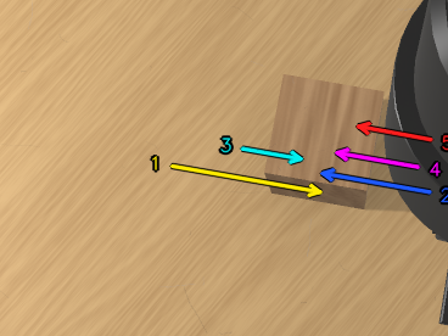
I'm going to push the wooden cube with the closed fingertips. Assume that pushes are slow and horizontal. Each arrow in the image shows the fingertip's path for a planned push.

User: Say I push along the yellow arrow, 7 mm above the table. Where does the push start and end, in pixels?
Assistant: From (172, 166) to (319, 192)

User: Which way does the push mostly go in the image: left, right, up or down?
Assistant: right

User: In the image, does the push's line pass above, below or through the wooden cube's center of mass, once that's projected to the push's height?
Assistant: Below it

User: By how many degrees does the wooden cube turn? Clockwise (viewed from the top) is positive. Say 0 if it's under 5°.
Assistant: -36
